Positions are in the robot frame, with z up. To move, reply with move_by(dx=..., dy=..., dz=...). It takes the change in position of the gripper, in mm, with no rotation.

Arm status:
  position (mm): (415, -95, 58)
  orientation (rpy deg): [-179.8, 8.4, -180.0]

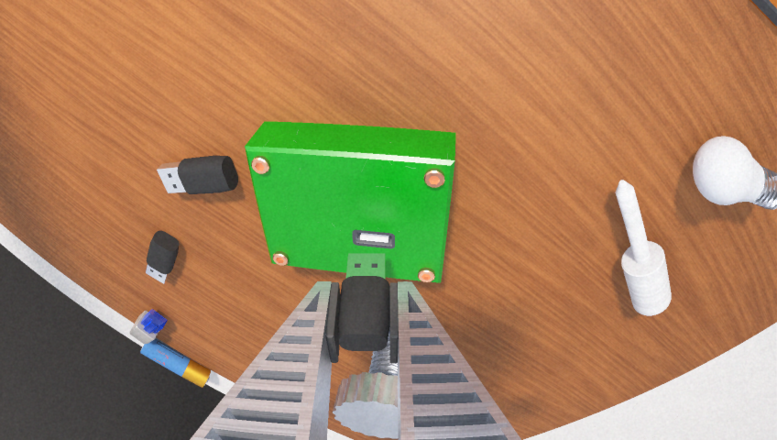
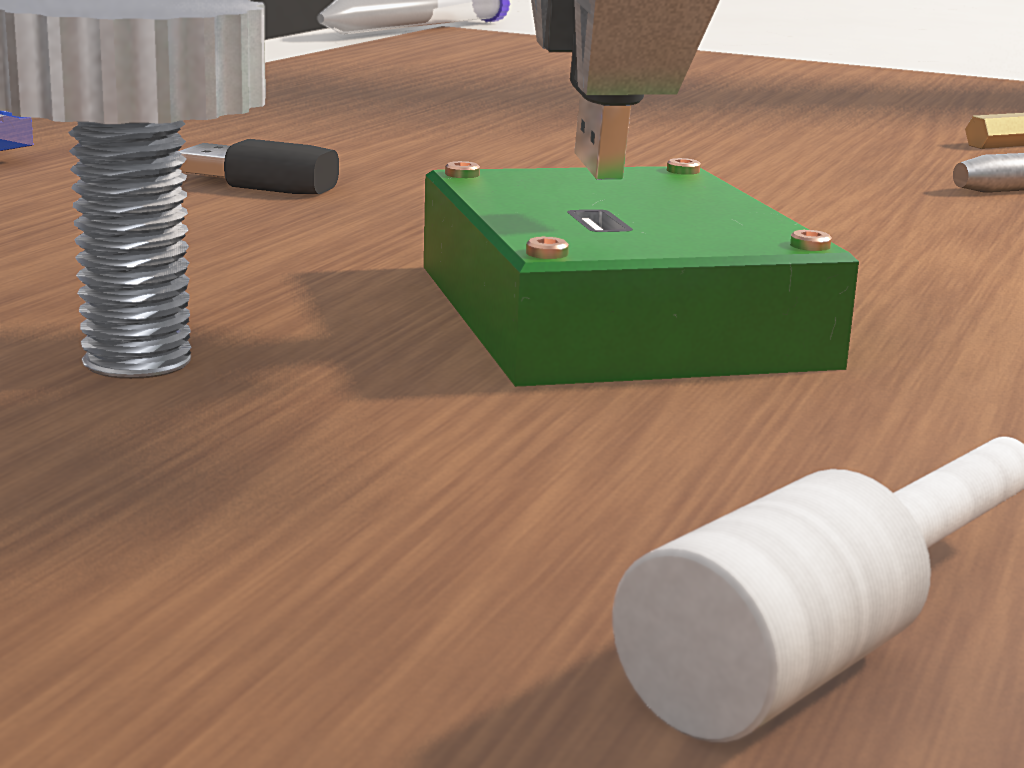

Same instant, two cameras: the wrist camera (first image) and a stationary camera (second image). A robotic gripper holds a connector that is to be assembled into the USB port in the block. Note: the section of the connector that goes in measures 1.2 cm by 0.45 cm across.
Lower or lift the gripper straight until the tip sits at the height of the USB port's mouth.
move_by(dx=0, dy=0, dz=-8)
